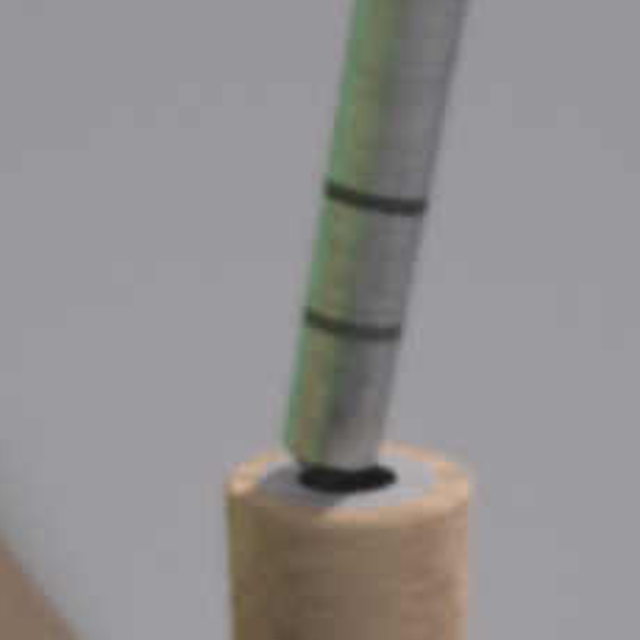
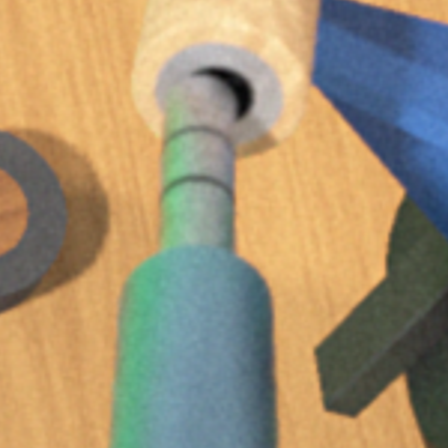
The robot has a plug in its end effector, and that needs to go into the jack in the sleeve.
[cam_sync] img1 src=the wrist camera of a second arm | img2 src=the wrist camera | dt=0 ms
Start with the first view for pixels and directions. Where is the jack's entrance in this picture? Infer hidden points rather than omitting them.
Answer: (347, 478)
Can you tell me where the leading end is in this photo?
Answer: (327, 463)
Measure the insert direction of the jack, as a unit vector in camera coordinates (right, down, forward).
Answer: [0.01, 0.88, 0.48]
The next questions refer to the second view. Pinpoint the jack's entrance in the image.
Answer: (218, 95)
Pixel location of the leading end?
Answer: (198, 102)
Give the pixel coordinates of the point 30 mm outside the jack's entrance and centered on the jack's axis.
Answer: (178, 344)
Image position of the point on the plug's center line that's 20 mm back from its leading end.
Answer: (196, 232)
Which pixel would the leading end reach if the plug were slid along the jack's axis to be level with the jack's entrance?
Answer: (199, 97)
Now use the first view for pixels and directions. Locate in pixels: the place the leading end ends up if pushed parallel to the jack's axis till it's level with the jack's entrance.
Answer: (327, 472)
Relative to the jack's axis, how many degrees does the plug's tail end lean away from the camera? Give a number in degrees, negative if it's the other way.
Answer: -1
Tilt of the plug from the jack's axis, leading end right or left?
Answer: Left
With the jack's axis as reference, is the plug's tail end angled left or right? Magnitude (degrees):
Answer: 11° right
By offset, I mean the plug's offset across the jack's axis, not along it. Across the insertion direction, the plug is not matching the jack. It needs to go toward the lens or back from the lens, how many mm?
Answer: Toward the lens, 1.3 mm.
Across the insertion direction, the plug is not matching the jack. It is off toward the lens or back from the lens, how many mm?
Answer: Back from the lens, 1.3 mm.
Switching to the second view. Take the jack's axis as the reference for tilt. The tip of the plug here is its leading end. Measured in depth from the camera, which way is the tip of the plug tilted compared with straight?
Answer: Away from the camera
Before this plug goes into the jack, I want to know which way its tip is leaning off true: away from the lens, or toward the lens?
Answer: Away from the lens
